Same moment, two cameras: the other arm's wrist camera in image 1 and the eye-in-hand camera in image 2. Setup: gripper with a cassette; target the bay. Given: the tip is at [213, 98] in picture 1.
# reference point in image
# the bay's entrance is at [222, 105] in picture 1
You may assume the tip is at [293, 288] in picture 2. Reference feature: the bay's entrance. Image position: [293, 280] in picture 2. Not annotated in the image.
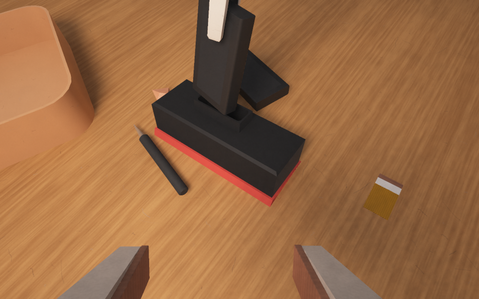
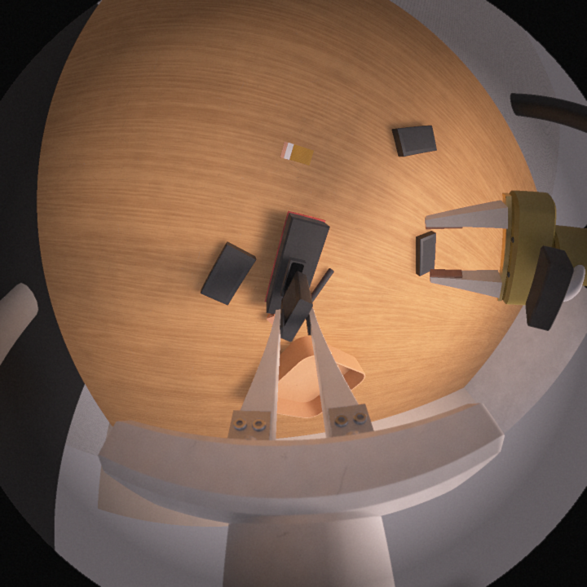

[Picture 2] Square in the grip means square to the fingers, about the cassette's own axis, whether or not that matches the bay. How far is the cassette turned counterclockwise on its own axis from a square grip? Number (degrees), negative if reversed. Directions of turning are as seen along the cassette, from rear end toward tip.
-29
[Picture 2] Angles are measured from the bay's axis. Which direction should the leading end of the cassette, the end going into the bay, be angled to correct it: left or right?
left
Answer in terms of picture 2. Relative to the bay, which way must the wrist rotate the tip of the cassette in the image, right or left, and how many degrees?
Left, 4 degrees
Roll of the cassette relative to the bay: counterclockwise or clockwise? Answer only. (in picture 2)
clockwise
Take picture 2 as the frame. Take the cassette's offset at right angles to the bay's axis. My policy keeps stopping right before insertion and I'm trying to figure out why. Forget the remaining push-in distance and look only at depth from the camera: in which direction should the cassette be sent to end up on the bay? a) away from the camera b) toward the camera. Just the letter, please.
b
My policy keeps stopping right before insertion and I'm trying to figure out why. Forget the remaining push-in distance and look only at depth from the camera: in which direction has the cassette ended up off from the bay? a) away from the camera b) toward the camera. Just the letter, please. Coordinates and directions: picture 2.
a
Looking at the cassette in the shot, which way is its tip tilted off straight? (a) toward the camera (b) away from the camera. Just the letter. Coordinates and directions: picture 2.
b
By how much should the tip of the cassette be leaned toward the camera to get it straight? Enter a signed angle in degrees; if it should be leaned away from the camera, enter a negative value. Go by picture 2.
7°
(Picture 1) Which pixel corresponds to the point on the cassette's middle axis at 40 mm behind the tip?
[220, 49]
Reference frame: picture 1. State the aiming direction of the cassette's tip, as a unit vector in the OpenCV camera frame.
[-0.17, 0.67, 0.72]
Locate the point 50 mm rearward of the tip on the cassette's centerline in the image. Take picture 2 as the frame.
[294, 310]
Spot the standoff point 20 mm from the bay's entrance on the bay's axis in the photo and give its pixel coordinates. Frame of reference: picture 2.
[295, 289]
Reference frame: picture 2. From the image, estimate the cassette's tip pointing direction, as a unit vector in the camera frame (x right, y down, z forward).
[-0.02, -0.40, 0.92]
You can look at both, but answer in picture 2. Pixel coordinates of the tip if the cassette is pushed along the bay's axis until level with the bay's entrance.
[293, 286]
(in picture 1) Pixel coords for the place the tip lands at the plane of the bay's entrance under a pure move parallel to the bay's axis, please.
[213, 102]
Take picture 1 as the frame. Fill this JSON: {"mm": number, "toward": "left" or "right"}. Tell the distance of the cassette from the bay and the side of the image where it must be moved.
{"mm": 6.8, "toward": "right"}
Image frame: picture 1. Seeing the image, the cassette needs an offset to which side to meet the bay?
The right
